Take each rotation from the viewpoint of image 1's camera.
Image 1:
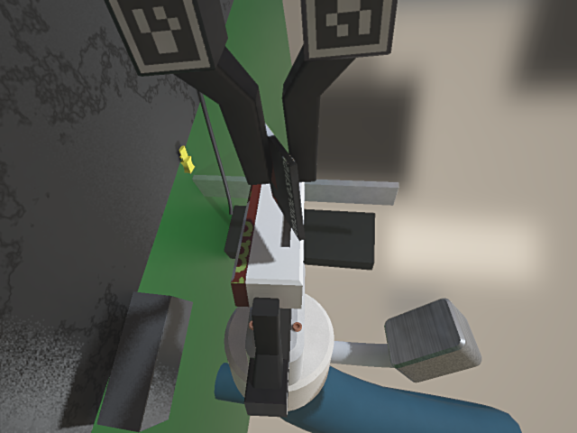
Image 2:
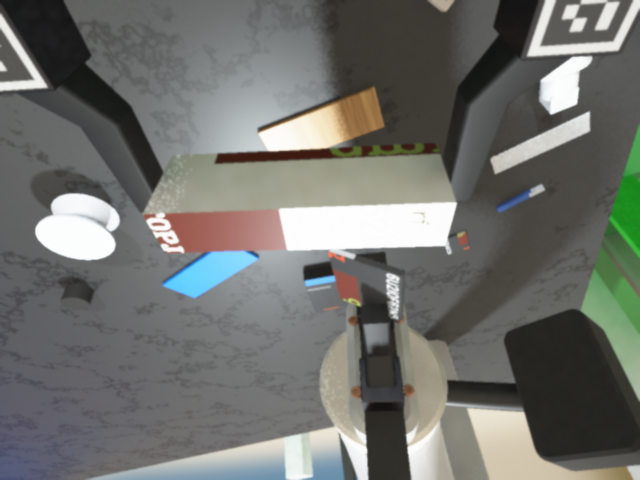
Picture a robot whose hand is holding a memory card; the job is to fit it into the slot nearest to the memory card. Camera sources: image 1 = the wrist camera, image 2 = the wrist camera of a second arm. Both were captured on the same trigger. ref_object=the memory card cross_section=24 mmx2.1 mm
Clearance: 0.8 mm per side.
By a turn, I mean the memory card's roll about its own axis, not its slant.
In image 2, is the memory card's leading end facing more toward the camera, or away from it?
toward
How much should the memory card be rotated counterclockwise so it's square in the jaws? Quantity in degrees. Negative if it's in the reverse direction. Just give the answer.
-26
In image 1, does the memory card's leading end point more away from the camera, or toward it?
away
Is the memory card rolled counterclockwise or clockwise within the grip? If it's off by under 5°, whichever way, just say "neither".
counterclockwise
